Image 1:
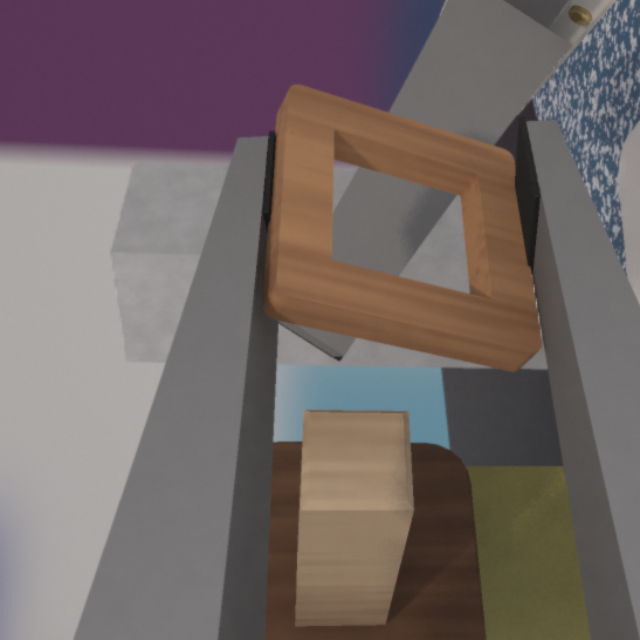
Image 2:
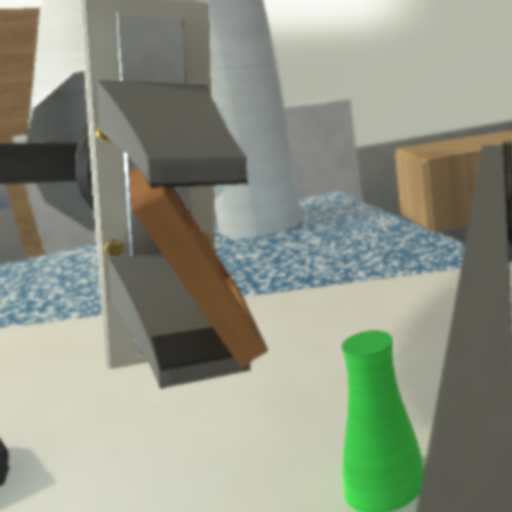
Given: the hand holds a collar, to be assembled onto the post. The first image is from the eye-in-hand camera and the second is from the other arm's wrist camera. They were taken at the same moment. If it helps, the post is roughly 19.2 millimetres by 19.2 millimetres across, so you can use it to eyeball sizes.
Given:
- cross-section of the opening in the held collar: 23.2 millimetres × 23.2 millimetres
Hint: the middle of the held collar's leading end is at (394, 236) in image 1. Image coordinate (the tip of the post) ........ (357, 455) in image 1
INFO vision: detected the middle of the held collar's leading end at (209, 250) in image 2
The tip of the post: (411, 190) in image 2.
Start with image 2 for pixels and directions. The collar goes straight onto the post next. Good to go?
Not yet. Tilt the collar's back end 18° toward the top of the picture and 8° to the near side, pivoting on its leading end. Shift the collar 0.004 m toward the top of the picture and 0.007 m to the far side. Then push it straight on.
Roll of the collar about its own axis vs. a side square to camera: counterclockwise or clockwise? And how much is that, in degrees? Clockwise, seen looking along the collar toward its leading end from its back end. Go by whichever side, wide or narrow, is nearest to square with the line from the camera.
clockwise, 18°
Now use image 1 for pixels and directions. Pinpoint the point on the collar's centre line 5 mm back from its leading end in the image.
(409, 215)
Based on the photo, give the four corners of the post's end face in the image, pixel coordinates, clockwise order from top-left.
(310, 412), (403, 413), (407, 500), (308, 500)
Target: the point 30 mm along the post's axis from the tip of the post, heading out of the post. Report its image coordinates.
(370, 359)
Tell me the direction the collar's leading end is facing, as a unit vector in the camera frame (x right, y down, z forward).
[-0.43, 0.60, 0.68]
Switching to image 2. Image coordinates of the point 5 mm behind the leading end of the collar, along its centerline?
(186, 263)
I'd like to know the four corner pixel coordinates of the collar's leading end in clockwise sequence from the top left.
(154, 158), (240, 290), (270, 353), (165, 193)
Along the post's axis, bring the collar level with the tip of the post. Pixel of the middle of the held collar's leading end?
(424, 204)
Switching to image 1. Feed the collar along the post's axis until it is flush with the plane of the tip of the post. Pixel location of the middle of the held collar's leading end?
(368, 415)
